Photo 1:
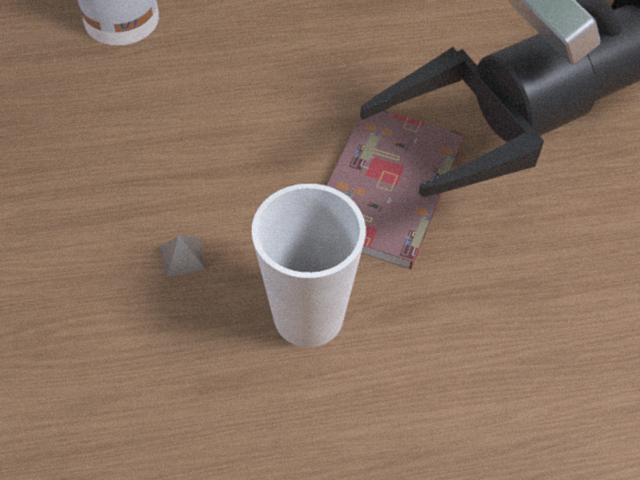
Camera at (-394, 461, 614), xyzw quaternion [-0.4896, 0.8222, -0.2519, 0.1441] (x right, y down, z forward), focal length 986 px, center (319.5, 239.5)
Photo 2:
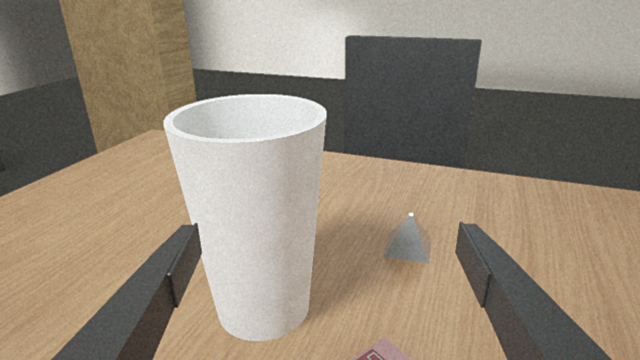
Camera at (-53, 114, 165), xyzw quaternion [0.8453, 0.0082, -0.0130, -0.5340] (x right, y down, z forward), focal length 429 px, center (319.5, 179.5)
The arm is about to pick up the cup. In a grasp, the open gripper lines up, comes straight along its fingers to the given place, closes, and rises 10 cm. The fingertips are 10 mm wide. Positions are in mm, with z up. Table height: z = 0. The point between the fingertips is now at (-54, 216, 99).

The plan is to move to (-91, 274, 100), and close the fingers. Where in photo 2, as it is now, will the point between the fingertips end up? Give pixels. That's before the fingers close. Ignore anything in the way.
(238, 155)

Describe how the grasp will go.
It slips out as the fingers close.

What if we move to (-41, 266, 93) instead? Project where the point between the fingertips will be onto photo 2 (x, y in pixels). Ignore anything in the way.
(363, 180)

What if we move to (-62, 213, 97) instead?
(300, 249)

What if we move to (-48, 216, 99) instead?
(349, 237)
